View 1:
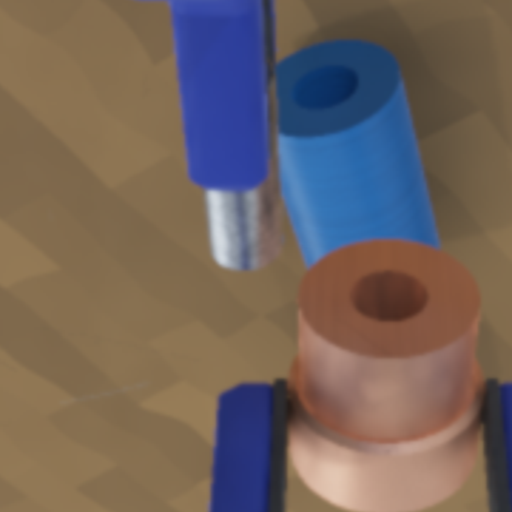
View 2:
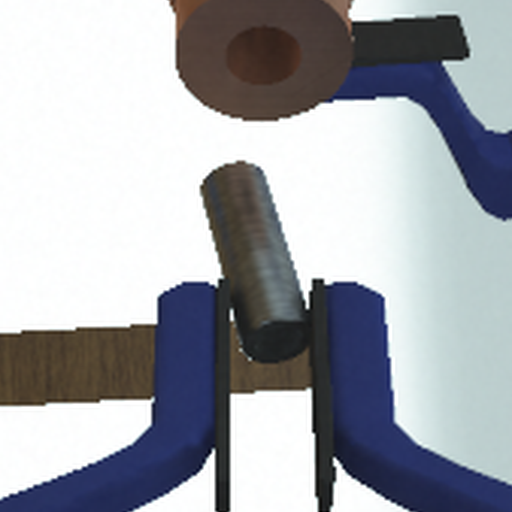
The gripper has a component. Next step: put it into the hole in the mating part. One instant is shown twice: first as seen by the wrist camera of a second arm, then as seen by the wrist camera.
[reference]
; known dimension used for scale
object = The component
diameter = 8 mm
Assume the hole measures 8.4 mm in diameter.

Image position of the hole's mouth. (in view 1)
(389, 295)
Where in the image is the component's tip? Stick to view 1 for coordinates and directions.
(246, 240)
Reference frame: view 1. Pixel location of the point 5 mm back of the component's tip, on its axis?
(243, 209)
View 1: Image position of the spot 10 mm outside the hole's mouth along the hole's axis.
(391, 220)
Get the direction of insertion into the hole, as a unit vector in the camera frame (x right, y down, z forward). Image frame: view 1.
[0.00, 0.69, 0.73]
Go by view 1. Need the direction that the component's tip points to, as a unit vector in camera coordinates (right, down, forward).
[0.00, 0.52, 0.85]
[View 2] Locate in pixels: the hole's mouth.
(263, 56)
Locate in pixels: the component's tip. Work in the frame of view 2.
(233, 186)
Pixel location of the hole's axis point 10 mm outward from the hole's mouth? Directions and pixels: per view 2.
(264, 120)
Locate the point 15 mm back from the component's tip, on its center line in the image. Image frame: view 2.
(261, 283)
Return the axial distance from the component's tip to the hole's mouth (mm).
4.9
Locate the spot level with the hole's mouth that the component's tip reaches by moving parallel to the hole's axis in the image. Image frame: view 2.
(233, 155)
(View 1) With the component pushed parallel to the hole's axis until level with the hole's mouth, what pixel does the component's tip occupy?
(248, 276)
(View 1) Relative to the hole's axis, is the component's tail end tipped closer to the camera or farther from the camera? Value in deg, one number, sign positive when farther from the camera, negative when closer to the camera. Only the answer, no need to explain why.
-12
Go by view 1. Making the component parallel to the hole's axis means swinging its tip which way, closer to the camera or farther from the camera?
closer
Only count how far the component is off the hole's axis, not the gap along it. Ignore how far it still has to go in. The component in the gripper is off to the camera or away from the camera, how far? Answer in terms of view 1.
Away from the camera, 3.5 mm.
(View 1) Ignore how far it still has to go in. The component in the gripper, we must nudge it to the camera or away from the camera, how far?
To the camera, 3.5 mm.
